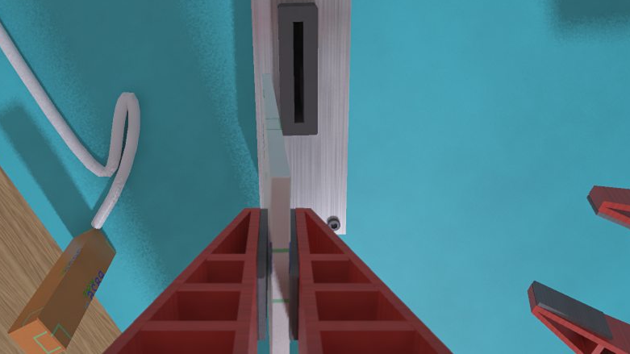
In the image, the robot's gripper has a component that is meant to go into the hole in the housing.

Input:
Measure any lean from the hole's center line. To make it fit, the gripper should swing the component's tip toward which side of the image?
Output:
Right

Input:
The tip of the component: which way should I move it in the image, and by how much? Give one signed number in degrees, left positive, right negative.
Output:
-3°

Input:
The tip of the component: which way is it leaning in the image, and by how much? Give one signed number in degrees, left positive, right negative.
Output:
3°

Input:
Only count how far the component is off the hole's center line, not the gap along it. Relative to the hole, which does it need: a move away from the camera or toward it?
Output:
toward

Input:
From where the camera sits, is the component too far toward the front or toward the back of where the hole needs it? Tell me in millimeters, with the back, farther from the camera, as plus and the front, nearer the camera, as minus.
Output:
+12 mm

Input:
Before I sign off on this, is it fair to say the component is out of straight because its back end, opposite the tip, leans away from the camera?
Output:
No

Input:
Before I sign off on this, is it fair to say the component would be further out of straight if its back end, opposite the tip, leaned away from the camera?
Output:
No

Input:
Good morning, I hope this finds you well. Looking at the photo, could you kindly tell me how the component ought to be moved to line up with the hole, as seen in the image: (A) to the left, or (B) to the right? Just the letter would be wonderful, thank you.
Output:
B

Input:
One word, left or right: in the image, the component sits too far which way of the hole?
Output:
left

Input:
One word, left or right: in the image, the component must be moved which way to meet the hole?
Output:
right
